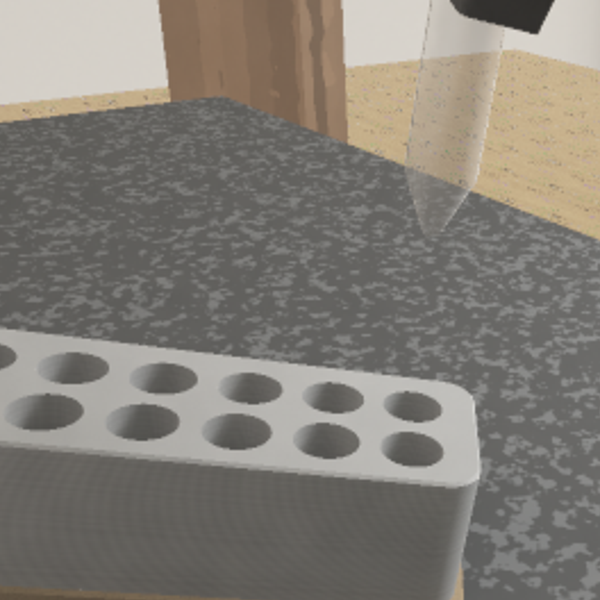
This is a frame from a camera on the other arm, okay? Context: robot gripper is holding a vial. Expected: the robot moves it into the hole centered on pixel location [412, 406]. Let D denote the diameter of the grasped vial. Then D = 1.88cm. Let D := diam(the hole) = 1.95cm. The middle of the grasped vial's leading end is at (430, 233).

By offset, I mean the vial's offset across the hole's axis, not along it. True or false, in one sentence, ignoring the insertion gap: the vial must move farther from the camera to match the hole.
True, it must move farther from the camera.
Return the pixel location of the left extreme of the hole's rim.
(383, 402)
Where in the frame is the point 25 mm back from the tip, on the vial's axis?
(446, 142)
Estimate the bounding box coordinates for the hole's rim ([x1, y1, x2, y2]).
[383, 391, 442, 422]
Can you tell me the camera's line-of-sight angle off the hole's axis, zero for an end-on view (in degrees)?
59
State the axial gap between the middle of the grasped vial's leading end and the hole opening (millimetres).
74.9
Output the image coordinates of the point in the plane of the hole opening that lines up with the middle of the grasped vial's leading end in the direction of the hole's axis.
(390, 466)
